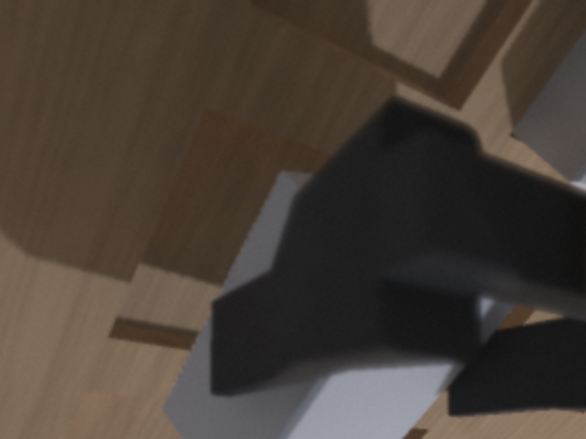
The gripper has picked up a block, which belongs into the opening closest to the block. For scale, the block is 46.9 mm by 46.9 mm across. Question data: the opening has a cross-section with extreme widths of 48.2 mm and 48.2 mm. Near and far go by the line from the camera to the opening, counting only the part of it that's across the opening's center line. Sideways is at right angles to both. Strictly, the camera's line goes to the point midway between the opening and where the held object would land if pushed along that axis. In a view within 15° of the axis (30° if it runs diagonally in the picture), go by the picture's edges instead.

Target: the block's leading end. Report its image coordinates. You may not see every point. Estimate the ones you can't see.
(303, 296)
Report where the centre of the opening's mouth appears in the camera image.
(257, 262)
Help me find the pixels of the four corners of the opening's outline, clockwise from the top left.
(206, 106), (411, 184), (291, 367), (107, 337)
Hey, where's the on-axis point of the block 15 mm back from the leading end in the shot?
(355, 351)
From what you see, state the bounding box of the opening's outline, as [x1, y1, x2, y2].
[107, 106, 411, 367]
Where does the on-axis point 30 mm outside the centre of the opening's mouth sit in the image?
(317, 360)
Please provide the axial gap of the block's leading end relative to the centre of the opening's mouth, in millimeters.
18.4
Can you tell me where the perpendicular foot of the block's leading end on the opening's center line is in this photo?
(292, 319)
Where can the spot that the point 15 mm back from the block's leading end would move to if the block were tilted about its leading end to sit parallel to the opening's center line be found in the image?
(338, 350)
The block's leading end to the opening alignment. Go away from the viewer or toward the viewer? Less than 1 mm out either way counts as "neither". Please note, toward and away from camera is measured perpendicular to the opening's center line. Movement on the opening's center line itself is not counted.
Away
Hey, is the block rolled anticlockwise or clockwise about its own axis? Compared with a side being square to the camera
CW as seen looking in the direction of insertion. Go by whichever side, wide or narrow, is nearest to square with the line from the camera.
Anticlockwise
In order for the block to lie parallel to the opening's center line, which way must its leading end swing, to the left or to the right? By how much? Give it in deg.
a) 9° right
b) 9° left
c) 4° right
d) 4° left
a
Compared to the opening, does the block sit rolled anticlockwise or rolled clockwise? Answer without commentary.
Anticlockwise
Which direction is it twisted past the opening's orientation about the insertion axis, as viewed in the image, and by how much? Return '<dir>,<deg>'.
counterclockwise,2
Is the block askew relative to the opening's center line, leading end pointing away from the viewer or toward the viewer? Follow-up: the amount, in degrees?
15° toward
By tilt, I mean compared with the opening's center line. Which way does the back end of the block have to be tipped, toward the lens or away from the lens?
Toward the lens
